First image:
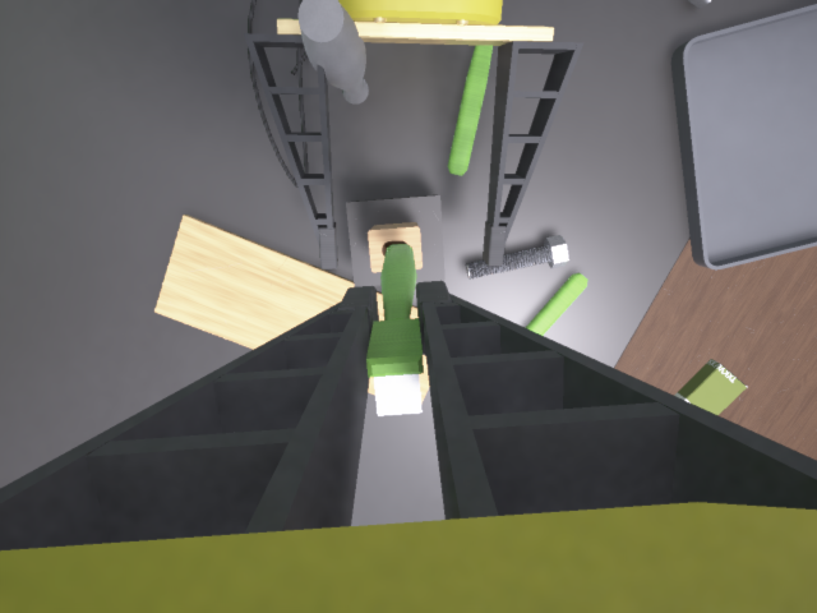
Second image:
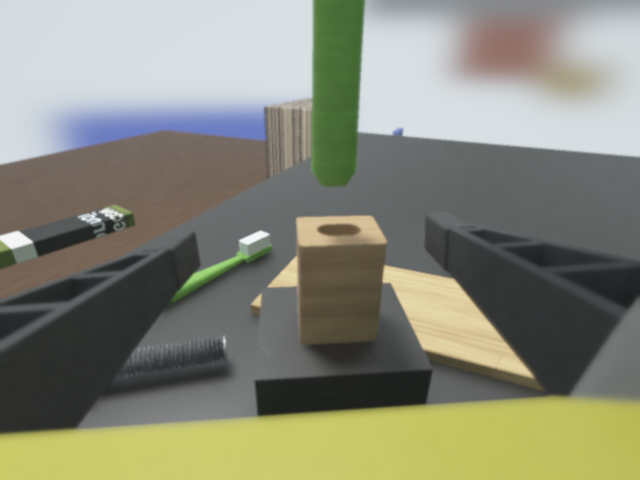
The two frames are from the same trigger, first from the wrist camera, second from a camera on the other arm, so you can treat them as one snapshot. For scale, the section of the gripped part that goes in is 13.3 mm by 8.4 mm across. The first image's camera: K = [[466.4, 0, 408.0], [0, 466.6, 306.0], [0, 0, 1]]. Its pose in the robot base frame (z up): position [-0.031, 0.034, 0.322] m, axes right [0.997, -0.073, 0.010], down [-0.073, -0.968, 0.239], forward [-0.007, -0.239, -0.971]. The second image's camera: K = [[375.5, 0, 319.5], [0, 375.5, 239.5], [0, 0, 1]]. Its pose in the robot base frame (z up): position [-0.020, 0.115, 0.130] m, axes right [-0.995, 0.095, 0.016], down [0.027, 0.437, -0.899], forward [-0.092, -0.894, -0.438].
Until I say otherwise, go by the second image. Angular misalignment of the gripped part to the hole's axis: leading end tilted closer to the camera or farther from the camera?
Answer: Closer

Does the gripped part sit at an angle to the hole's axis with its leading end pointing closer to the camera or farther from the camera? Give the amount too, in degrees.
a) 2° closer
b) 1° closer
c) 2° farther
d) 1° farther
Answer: a

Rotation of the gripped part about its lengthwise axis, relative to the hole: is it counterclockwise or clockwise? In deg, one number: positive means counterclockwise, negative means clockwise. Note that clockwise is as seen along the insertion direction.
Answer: 0

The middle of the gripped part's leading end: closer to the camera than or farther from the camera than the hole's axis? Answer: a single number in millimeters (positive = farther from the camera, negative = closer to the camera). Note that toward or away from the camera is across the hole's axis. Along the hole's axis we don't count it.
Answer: -1

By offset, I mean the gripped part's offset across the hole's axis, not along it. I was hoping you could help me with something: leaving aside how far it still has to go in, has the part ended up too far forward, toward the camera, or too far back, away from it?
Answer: forward

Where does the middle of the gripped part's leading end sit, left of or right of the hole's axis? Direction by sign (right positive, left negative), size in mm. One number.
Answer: -2

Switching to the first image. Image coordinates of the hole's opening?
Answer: (395, 249)

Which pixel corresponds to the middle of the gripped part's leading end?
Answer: (399, 251)

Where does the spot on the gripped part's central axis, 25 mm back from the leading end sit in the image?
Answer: (399, 260)

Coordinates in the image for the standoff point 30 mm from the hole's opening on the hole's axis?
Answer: (394, 257)

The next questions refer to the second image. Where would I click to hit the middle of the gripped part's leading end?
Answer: (333, 184)

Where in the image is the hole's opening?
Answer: (338, 229)

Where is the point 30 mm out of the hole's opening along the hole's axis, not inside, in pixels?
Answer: (342, 134)

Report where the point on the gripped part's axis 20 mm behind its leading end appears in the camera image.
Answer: (335, 115)

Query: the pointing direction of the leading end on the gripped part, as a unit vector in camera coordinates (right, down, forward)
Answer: [-0.01, 0.91, 0.41]

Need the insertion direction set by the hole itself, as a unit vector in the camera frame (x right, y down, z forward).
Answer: [-0.02, 0.90, 0.44]

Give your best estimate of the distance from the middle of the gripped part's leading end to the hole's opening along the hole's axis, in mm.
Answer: 15

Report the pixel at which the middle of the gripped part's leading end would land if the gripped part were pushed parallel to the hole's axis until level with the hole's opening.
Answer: (331, 230)

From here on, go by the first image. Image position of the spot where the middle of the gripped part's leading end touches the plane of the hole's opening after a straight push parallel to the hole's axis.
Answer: (399, 247)

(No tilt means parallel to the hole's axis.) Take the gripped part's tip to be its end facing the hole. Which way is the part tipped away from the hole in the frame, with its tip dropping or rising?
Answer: rising

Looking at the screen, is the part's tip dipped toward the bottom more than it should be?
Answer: No
